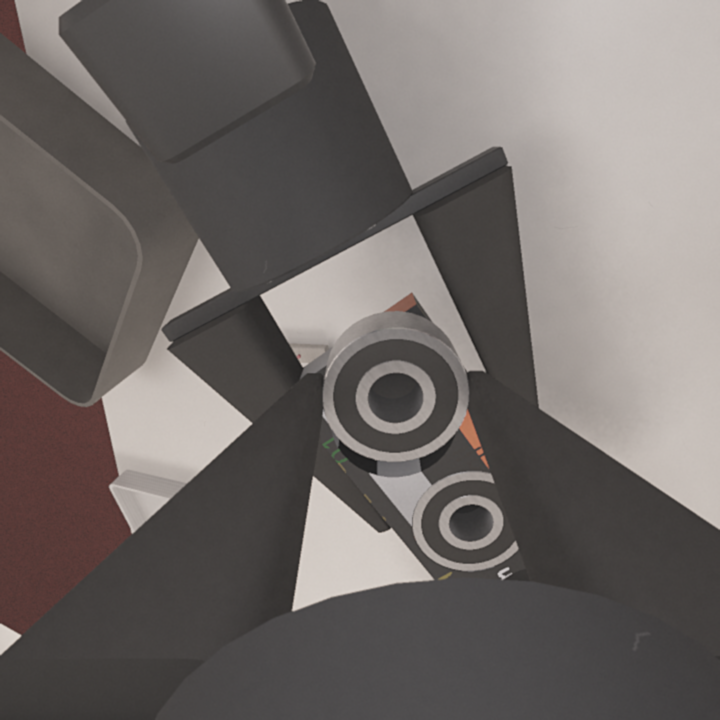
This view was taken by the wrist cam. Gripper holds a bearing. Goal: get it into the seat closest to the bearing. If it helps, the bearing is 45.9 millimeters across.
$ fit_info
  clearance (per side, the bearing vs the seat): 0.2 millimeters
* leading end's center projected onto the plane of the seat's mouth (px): (392, 371)
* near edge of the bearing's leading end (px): (387, 311)
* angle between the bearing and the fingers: 0 degrees
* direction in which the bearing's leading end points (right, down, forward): [0.01, -0.36, 0.93]
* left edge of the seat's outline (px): (330, 426)
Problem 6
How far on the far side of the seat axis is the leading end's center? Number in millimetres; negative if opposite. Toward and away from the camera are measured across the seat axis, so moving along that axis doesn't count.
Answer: -19.5
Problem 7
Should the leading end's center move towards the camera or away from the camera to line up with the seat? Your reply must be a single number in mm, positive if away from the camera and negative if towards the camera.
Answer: 19.5
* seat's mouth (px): (393, 422)
